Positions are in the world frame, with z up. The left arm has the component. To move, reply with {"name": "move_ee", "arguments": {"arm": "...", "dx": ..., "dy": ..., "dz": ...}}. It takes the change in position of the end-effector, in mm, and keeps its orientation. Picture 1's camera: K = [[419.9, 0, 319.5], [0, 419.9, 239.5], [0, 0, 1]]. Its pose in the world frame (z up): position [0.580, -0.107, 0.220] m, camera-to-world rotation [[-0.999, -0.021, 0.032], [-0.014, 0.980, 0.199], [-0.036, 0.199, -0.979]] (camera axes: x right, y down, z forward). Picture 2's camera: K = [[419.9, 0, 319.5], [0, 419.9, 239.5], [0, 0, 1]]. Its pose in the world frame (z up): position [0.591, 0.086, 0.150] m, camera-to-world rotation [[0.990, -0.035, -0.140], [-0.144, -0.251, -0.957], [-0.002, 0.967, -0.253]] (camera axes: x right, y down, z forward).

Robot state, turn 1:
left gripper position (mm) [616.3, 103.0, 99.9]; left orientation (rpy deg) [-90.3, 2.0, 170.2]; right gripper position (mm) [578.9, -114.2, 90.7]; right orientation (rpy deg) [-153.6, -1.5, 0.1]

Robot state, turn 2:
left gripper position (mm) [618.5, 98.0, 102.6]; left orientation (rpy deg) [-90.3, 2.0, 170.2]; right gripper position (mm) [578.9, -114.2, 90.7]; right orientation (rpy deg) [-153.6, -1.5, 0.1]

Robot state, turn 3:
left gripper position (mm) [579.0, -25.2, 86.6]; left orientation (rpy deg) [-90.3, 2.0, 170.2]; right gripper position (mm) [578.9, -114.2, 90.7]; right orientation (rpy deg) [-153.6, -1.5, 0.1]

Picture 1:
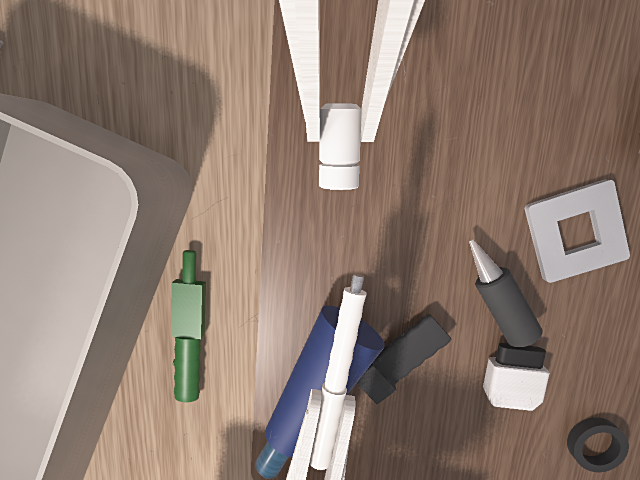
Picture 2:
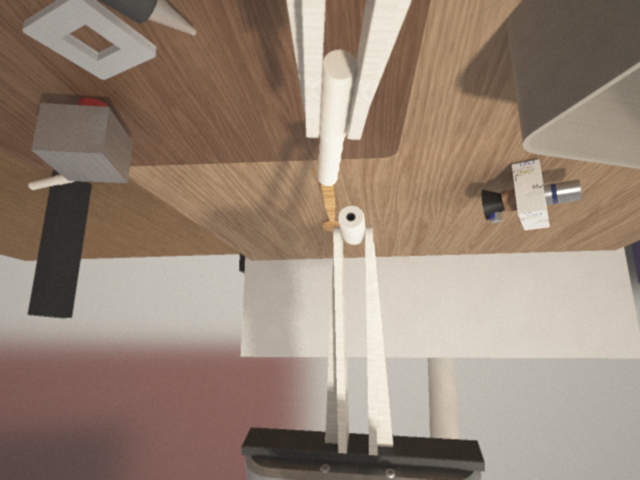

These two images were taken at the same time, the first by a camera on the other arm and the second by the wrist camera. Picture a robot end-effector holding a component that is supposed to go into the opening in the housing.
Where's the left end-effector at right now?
[579.0, -25.2, 86.6]

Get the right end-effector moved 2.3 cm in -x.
{"name": "move_ee", "arguments": {"arm": "right", "dx": -23.0, "dy": 0.0, "dz": 0.0}}

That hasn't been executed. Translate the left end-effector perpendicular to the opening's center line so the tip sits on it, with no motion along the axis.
{"name": "move_ee", "arguments": {"arm": "left", "dx": 7.3, "dy": 0.3, "dz": 3.5}}
